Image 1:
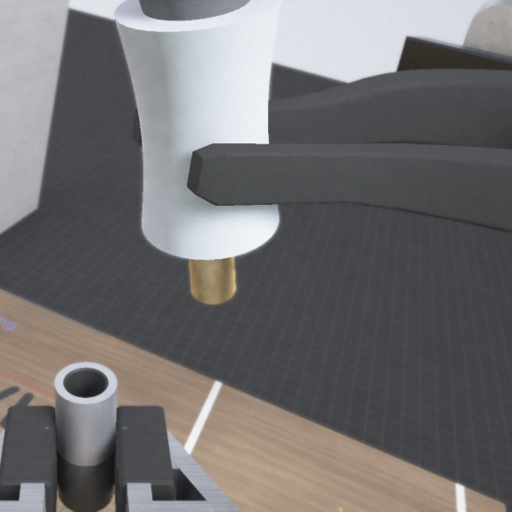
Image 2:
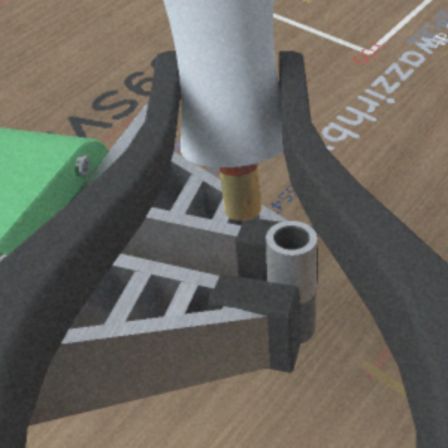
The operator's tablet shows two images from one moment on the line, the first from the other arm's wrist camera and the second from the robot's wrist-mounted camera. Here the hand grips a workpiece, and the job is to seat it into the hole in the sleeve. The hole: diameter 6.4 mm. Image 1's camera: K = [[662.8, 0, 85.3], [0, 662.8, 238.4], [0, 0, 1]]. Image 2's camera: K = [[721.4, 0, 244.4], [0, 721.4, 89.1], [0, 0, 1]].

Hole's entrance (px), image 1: [85, 382]
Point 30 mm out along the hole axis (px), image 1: [85, 207]
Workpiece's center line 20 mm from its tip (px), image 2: [230, 93]
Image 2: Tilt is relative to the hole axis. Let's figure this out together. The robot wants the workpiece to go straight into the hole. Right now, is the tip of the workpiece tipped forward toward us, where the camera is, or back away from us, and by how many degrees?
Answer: Forward toward us, 10 degrees.
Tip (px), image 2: [243, 211]
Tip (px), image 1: [213, 290]
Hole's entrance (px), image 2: [291, 237]
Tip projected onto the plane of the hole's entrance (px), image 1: [201, 398]
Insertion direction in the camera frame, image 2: [0.04, 0.87, 0.49]
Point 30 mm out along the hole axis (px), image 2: [290, 101]
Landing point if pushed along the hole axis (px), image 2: [247, 299]
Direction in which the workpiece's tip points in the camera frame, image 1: [0.15, 0.81, 0.57]
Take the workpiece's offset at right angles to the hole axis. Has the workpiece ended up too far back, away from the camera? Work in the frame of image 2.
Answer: No
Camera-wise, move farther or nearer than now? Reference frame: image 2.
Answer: Farther
